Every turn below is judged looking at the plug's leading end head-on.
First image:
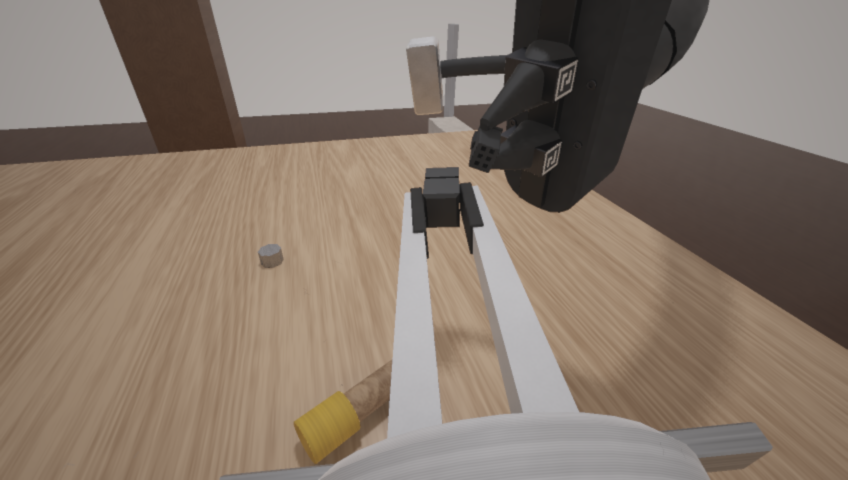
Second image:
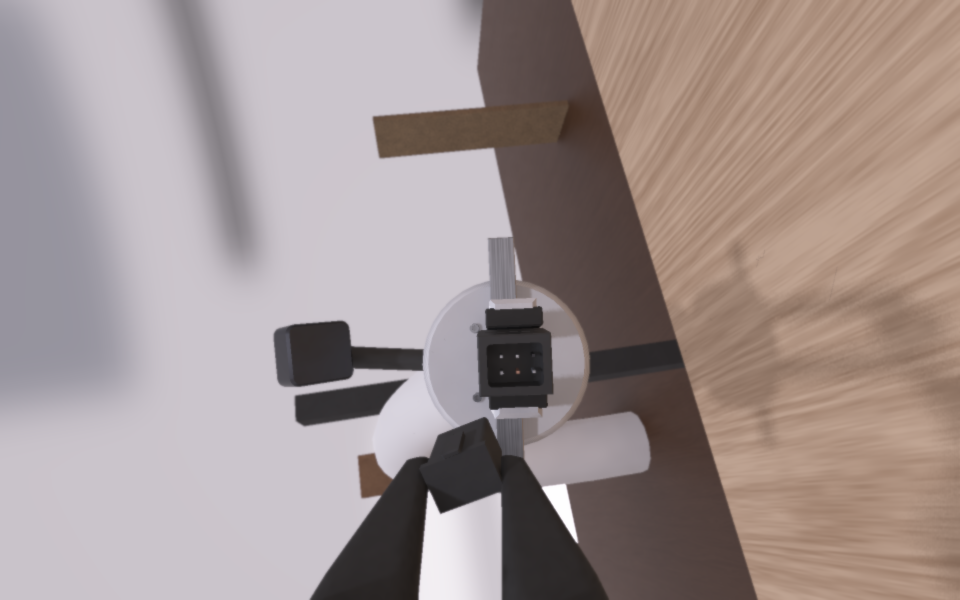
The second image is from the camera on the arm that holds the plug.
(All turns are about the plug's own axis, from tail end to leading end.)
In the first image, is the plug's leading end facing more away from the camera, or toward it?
toward

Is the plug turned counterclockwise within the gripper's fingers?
no
